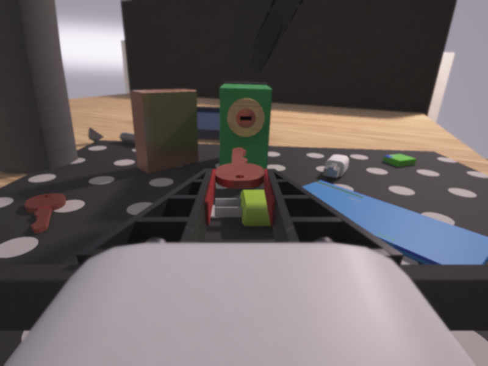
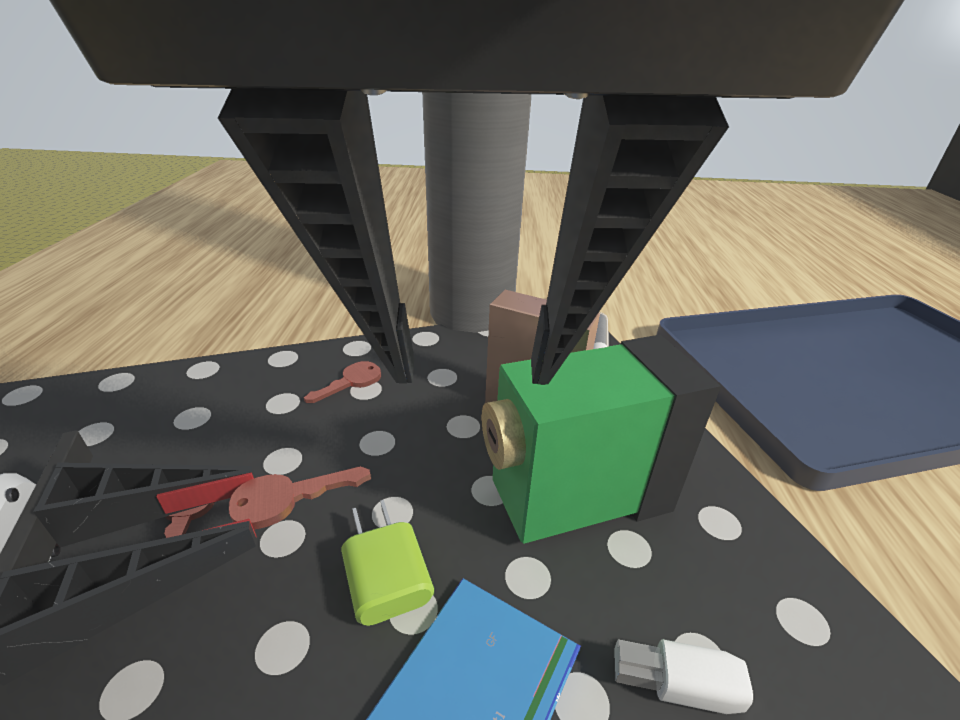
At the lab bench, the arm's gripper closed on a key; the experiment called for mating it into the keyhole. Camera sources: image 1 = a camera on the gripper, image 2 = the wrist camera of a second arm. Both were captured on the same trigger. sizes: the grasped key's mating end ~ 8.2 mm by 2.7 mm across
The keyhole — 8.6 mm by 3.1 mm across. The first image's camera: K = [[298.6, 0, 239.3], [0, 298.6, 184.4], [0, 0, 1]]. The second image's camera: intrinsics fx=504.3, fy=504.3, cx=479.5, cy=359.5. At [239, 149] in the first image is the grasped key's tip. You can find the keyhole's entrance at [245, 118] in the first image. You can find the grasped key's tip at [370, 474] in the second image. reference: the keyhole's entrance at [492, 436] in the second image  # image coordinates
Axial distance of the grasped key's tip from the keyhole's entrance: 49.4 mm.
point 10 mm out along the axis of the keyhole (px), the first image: [246, 120]
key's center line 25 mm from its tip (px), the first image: [239, 164]
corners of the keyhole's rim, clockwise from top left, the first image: [240, 115], [251, 116], [251, 120], [239, 120]
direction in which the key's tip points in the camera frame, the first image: [0.00, -0.40, 0.92]
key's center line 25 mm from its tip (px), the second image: [304, 490]
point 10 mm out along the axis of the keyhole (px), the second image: [468, 440]
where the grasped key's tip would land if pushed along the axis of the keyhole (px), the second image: [488, 448]
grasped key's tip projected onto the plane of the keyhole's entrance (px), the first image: [240, 132]

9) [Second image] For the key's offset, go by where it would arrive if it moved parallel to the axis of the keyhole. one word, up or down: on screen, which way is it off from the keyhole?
down

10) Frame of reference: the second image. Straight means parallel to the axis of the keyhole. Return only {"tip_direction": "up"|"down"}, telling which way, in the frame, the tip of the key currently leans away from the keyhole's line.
{"tip_direction": "up"}

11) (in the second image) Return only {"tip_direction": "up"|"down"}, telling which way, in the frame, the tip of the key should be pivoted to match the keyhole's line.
{"tip_direction": "down"}

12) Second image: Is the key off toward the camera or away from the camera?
away from the camera

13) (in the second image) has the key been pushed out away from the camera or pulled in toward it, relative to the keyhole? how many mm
pushed out away from the camera, 10.2 mm

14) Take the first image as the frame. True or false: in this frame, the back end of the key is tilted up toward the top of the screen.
False

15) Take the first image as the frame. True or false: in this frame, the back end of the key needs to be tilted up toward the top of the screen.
True

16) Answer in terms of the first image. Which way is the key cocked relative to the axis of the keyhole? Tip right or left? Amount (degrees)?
0°
